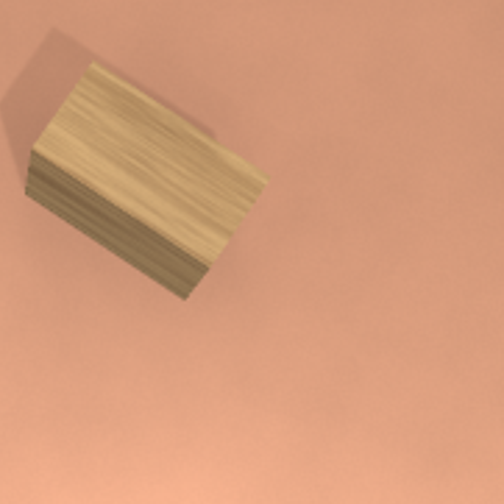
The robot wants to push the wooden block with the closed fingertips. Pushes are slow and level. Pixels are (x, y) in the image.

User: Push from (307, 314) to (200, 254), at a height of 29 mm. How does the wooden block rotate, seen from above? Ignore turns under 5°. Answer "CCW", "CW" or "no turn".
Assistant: CW
